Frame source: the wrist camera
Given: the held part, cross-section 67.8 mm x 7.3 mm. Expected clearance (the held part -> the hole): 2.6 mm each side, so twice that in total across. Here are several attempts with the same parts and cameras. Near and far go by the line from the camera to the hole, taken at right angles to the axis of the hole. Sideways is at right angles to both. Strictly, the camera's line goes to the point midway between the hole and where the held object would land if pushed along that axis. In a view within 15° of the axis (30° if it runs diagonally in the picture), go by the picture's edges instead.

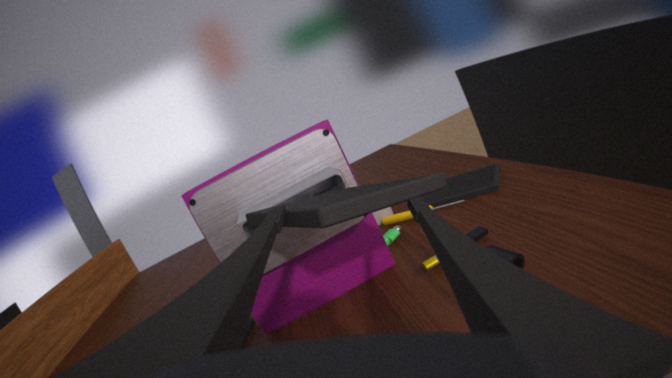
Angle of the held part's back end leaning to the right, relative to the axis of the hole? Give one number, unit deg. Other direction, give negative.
18

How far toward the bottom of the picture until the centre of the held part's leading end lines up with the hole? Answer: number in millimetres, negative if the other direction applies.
2.7

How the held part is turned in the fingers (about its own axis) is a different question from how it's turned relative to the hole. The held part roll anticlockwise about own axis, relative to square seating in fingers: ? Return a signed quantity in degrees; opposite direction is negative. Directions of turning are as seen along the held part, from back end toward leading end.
11

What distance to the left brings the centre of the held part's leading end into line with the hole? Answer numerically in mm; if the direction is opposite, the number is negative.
0.2
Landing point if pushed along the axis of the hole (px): [294, 203]
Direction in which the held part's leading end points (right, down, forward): [-0.51, 0.08, 0.86]

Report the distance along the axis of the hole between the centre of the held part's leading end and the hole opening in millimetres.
Hard to tell when looking along the axis: roughly 1 to 25 mm. A look from the side would help.

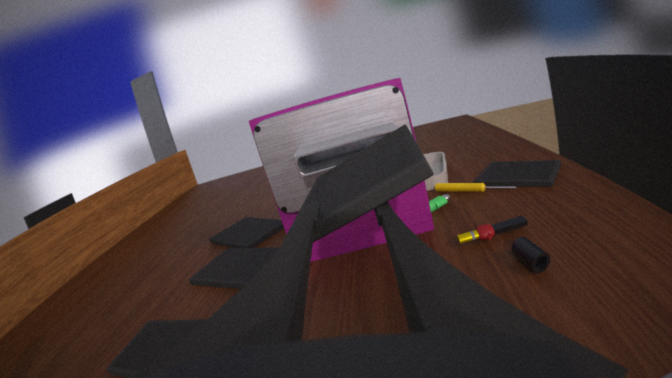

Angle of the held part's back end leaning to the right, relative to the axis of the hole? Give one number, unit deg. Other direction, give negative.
-6

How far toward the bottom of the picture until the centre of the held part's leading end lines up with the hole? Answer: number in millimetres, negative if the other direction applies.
2.3

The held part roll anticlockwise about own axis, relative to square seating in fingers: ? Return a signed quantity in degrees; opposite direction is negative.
29

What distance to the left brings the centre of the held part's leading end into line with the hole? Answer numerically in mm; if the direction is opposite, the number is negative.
8.3
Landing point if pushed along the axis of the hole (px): [360, 150]
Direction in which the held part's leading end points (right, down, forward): [0.11, -0.32, 0.94]

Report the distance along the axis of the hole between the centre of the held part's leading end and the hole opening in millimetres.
Hard to tell when looking along the axis: roughly 8 to 34 mm. A look from the side would help.

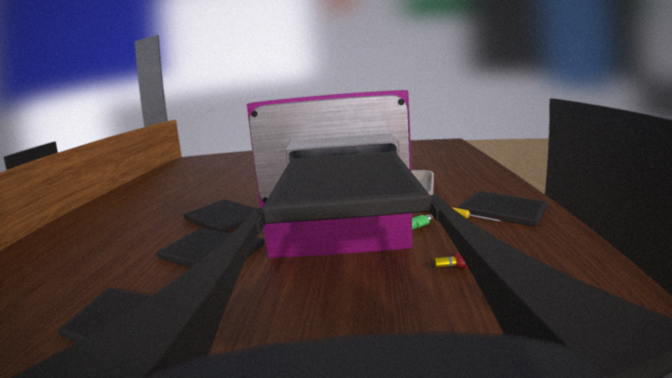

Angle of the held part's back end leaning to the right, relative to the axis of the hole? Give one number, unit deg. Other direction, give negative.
0

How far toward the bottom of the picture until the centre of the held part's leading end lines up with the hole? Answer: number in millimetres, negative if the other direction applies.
0.0

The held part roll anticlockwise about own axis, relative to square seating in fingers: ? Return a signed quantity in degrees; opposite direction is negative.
0

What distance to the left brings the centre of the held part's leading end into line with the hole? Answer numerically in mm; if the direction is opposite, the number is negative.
0.0
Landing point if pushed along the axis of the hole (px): [342, 156]
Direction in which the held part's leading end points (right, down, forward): [0.00, -0.29, 0.96]

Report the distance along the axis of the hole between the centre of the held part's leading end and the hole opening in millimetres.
Hard to tell when looking along the axis: roughly 1 to 26 mm. A look from the side would help.

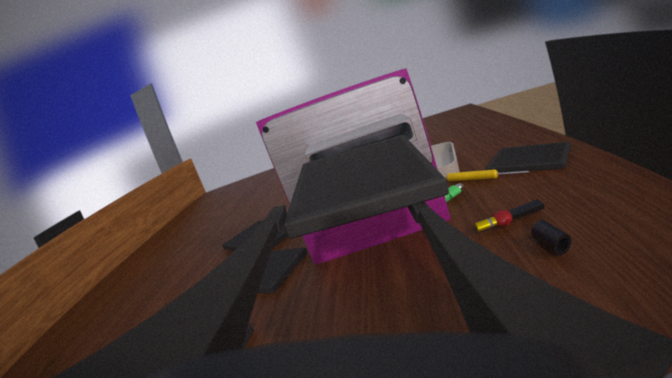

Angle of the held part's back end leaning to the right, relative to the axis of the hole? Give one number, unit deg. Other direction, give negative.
0

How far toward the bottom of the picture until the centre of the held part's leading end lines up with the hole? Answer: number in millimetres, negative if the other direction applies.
-1.7

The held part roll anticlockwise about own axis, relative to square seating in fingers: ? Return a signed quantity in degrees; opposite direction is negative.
12

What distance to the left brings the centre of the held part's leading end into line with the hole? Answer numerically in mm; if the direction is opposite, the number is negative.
-5.5
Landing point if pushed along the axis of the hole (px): [353, 149]
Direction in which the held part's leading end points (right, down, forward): [0.00, -0.33, 0.94]

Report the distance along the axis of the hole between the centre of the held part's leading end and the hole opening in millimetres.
Hard to tell when looking along the axis: roughly 4 to 30 mm. A look from the side would help.

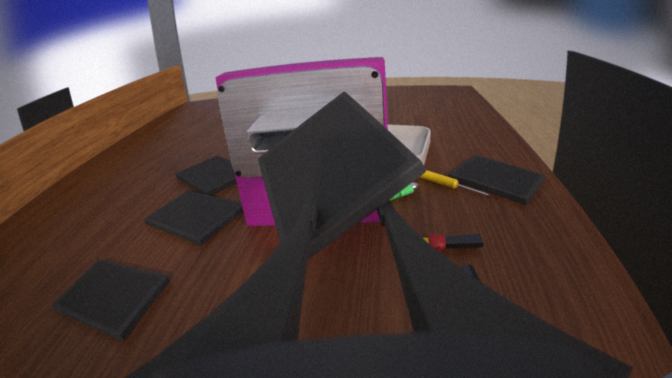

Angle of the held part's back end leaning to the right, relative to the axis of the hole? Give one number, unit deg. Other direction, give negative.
21

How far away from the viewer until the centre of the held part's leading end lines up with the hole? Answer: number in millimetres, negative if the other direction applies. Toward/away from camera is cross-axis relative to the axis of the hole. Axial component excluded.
9.6

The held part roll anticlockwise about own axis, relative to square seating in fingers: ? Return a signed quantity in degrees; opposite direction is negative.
29
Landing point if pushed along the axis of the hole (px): [305, 123]
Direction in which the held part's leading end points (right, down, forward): [-0.30, -0.52, 0.80]
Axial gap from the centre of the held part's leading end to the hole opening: 9.2 mm

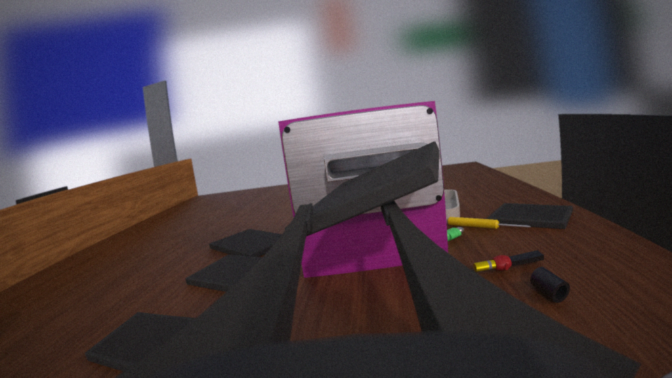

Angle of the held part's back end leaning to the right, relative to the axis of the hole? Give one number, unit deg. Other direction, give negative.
-16

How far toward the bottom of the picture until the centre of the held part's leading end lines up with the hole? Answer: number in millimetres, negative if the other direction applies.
-0.9

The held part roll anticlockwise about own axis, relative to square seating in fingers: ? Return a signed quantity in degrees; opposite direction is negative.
23

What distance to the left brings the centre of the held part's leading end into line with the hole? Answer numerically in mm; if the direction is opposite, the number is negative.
3.9
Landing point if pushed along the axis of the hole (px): [386, 164]
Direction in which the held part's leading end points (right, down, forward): [0.29, -0.23, 0.93]

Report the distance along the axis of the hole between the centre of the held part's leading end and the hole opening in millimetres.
Hard to tell when looking along the axis: roughly 5 to 30 mm. A look from the side would help.
